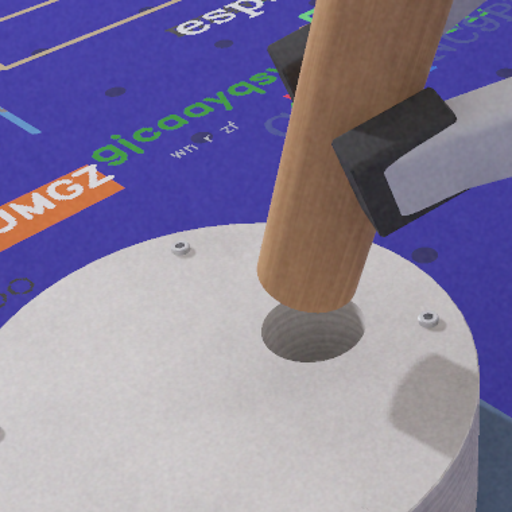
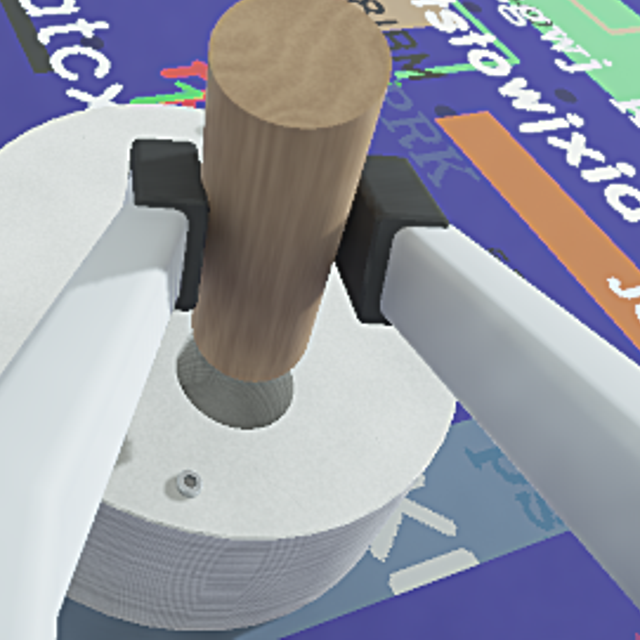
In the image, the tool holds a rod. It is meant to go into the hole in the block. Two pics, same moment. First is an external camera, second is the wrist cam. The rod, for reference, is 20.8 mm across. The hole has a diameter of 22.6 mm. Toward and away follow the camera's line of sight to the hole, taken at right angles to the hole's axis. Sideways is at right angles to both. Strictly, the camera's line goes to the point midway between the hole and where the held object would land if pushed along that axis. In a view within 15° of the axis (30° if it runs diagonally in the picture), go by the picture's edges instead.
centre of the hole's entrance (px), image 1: [313, 326]
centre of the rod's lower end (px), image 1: [307, 275]
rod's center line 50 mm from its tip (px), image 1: [365, 67]
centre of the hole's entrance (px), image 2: [234, 373]
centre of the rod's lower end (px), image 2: [250, 323]
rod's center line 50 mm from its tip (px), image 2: [277, 173]
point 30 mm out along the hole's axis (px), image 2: [280, 269]
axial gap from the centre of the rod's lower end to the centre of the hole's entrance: 14.8 mm
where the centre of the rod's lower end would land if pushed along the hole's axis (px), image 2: [229, 372]
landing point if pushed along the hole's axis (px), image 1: [314, 329]

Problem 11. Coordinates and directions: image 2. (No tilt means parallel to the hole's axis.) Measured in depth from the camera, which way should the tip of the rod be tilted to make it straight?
Toward the camera

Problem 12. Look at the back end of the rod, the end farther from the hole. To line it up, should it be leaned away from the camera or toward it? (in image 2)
Away

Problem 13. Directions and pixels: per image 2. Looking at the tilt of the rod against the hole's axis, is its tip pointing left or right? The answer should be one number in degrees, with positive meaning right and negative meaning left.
5

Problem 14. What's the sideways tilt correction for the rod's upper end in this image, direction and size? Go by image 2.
Right, 5°

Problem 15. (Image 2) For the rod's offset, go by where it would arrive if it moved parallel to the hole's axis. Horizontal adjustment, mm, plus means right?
1.0 mm

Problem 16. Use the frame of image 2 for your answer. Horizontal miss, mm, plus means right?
-1.0 mm

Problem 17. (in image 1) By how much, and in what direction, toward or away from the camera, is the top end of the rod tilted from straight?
8° toward the camera

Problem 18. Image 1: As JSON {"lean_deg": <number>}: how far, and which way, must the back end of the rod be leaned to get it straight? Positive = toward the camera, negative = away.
{"lean_deg": -8}
